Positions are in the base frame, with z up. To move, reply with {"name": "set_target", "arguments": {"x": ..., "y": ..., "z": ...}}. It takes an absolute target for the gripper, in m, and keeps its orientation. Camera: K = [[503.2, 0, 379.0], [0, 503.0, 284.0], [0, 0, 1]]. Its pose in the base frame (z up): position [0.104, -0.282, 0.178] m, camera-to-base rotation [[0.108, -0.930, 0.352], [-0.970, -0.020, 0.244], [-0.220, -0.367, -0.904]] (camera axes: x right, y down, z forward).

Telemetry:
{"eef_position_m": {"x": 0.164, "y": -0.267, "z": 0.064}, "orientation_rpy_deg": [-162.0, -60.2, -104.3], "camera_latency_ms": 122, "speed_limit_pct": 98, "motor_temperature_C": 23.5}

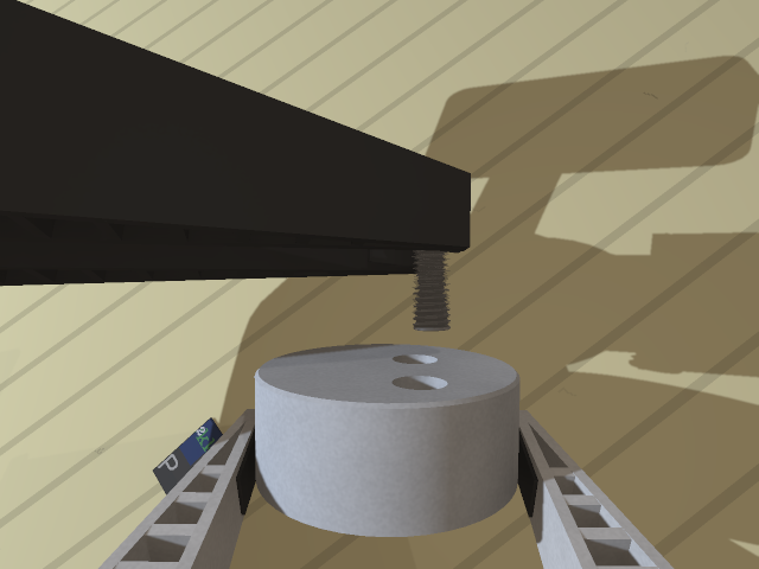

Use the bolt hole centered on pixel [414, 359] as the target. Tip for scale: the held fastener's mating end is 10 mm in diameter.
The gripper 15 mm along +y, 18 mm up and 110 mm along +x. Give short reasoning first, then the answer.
Now at {"x": 0.164, "y": -0.267, "z": 0.064}
Move by {"x": 0.110, "y": 0.015, "z": 0.018}
x: 0.164 + 0.110 = 0.274
y: -0.267 + 0.015 = -0.252
z: 0.064 + 0.018 = 0.082
So: {"name": "set_target", "arguments": {"x": 0.274, "y": -0.252, "z": 0.082}}
